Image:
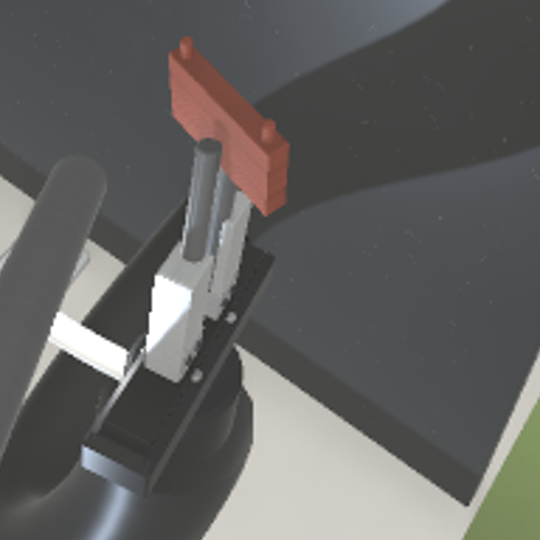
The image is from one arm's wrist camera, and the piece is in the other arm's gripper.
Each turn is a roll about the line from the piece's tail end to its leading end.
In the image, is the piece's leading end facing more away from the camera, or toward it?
toward
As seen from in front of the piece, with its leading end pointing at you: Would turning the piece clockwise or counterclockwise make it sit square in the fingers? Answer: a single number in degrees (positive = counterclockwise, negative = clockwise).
27
